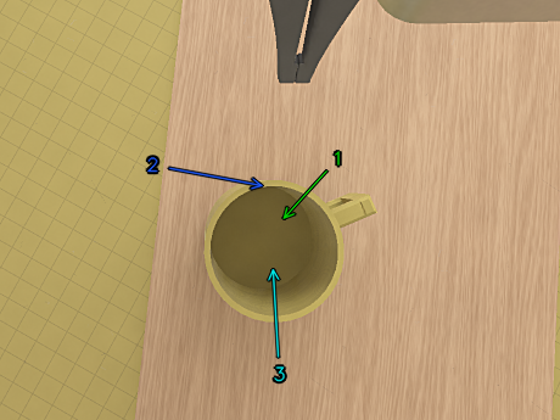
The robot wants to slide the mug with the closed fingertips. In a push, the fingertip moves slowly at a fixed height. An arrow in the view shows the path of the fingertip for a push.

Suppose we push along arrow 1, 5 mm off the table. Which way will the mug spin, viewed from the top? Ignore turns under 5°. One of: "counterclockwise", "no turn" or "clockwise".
no turn
